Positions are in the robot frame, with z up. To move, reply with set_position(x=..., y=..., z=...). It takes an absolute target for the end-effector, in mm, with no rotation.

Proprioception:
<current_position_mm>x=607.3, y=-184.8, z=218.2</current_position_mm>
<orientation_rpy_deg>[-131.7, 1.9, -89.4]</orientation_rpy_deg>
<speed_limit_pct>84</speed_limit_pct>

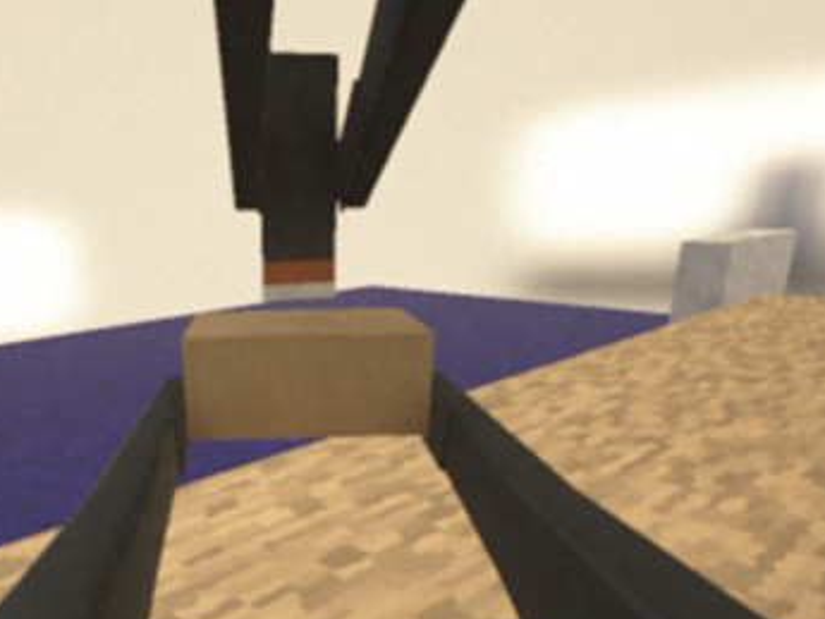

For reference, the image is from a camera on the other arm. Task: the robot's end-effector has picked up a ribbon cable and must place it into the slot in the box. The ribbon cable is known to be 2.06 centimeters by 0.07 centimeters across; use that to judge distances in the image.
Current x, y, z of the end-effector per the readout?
x=607.3, y=-184.8, z=218.2
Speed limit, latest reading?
84%
